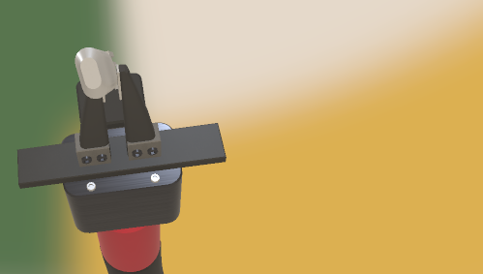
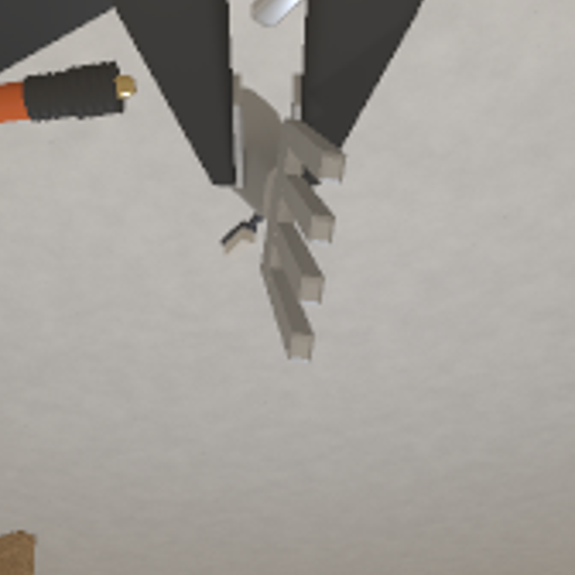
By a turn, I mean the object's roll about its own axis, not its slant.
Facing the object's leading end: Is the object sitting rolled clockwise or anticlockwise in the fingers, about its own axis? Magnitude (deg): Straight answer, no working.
Anticlockwise, 9°
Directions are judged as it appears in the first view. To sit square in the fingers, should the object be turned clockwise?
Yes
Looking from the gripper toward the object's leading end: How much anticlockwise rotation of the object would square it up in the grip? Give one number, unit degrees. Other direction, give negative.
9
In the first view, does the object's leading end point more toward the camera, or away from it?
Toward
